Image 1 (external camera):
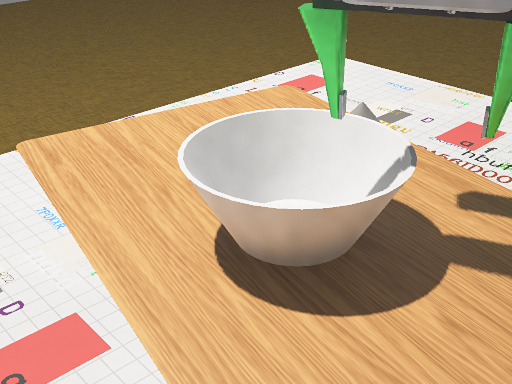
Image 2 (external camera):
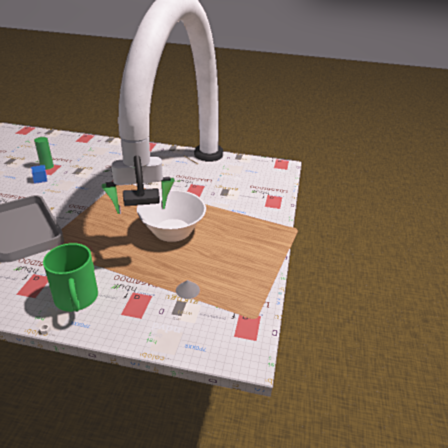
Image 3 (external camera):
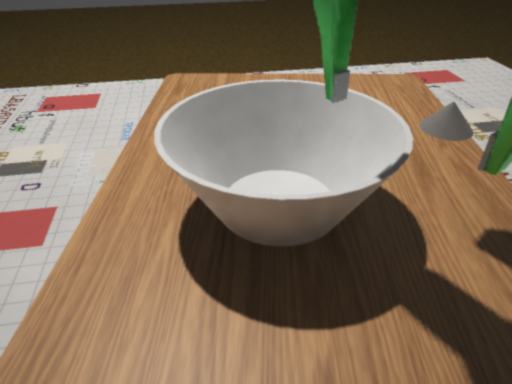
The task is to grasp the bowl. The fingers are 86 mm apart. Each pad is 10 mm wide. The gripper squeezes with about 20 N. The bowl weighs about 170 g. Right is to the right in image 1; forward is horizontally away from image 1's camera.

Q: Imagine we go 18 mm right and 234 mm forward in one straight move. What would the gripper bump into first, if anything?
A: Nothing
